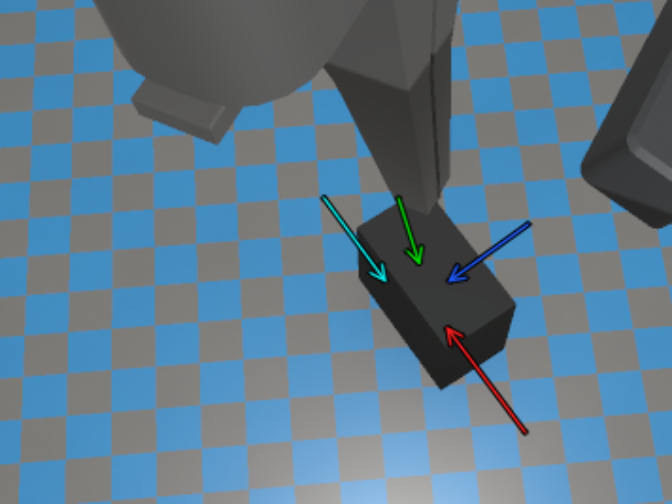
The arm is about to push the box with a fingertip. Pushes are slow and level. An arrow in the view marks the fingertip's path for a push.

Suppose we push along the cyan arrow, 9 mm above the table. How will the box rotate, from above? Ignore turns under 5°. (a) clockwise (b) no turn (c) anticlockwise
c
